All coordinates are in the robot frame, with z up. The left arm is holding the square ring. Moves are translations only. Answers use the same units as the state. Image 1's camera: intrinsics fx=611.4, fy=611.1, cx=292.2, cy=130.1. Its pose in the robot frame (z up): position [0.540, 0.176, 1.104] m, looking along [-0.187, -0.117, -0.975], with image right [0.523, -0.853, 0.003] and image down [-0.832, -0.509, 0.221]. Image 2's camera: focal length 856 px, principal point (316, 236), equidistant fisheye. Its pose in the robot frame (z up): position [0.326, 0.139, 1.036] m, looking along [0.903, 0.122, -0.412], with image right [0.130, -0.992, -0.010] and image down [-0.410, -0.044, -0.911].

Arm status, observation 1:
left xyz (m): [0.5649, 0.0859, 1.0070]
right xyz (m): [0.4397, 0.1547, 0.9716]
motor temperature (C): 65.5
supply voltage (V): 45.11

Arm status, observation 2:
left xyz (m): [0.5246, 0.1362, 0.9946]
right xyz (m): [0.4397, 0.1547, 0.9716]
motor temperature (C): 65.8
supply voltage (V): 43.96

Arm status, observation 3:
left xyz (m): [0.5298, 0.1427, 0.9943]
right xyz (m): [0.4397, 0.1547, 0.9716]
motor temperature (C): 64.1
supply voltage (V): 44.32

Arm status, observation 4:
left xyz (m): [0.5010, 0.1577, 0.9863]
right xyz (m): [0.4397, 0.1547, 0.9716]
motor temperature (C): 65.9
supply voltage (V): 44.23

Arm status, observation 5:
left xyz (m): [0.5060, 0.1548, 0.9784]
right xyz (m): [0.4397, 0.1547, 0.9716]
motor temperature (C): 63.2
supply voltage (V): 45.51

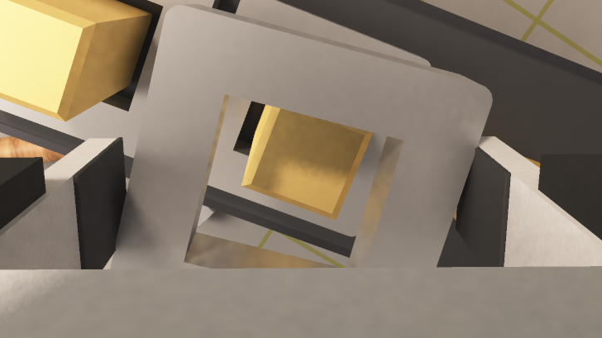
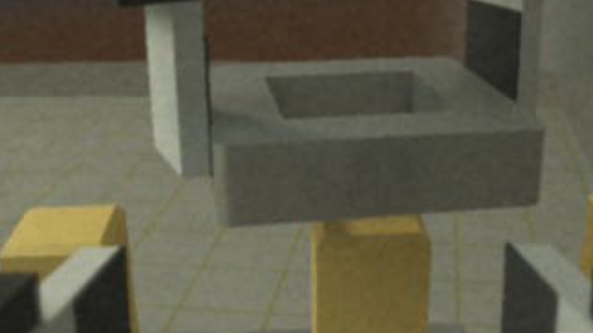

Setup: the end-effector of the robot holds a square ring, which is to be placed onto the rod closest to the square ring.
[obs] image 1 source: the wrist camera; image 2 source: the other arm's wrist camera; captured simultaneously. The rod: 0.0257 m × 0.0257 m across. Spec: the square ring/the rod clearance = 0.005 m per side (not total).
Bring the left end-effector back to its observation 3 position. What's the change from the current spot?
[0.0238, -0.0121, 0.0159]

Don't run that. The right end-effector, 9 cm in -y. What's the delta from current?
[0.0000, -0.0900, 0.0000]
